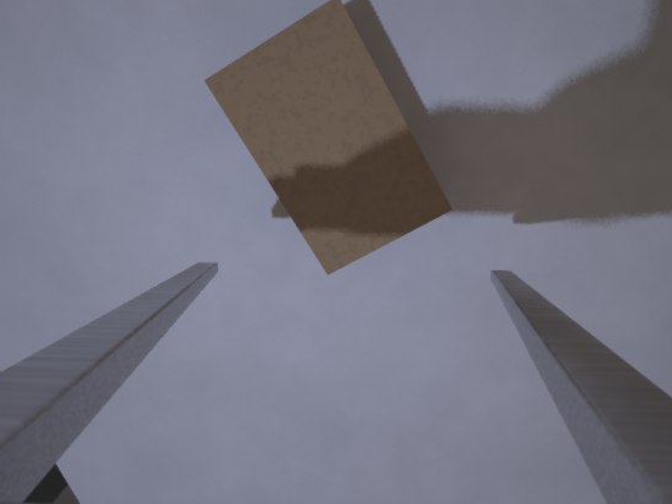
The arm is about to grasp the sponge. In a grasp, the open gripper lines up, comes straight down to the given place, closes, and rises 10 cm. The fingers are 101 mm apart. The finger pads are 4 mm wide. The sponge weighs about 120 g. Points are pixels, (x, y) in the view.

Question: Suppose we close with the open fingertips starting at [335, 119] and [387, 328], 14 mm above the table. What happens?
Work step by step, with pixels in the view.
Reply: Way in: a finger hits the sponge at [336, 119].
Answer: A finger hits the sponge on the way in.
